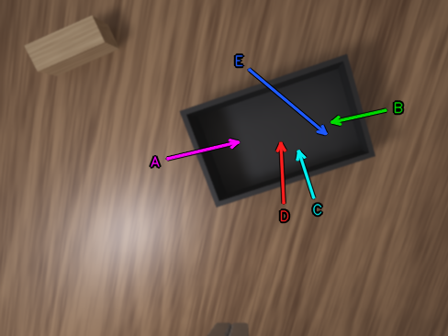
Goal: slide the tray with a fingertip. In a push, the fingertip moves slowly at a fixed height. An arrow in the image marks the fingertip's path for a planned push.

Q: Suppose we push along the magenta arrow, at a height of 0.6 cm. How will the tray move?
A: It slides along with almost no turn.
